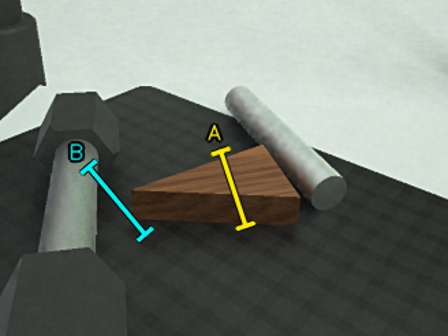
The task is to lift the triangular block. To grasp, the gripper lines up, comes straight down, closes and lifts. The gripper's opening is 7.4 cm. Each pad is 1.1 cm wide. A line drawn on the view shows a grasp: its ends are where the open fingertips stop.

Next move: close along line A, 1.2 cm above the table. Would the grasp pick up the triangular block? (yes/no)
yes
